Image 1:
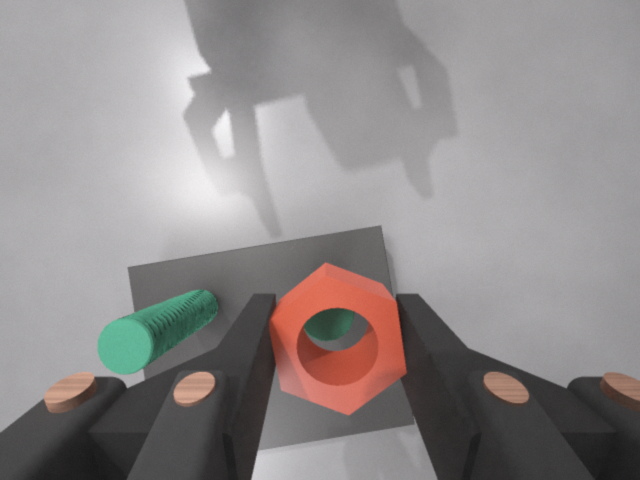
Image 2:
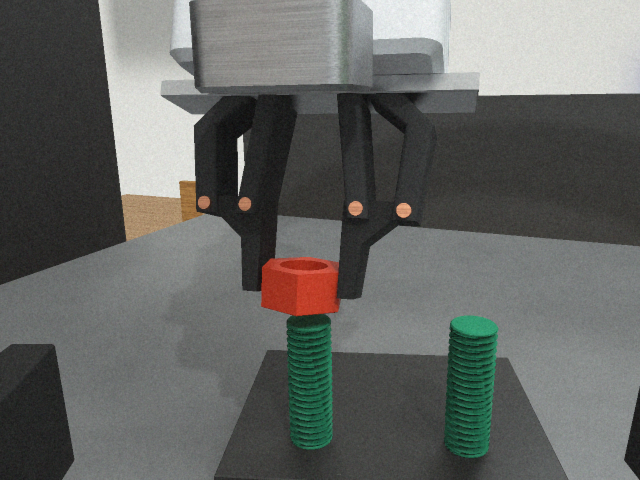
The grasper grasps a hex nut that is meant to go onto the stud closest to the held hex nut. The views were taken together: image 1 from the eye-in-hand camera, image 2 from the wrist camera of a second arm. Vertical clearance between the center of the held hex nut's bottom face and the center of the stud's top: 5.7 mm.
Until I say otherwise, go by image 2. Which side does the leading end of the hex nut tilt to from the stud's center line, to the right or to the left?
left
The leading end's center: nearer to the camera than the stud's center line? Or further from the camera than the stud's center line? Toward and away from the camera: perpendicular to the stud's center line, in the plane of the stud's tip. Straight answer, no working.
further
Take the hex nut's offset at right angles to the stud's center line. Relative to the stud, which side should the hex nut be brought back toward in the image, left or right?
Right
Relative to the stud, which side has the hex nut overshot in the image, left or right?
Left
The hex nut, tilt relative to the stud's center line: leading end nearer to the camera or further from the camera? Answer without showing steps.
nearer
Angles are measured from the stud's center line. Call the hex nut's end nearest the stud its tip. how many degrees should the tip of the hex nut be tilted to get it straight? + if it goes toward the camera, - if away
-6°
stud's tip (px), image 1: (326, 313)
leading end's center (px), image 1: (335, 319)
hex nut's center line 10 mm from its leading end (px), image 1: (336, 338)
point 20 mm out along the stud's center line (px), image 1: (328, 340)
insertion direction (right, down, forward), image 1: [0.00, 0.01, 1.00]
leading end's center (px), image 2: (302, 303)
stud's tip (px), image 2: (308, 319)
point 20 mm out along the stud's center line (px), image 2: (307, 264)
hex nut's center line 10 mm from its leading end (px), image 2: (303, 275)
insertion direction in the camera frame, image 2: [0.02, 0.96, 0.26]
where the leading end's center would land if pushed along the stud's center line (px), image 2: (302, 319)
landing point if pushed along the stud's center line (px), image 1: (334, 313)
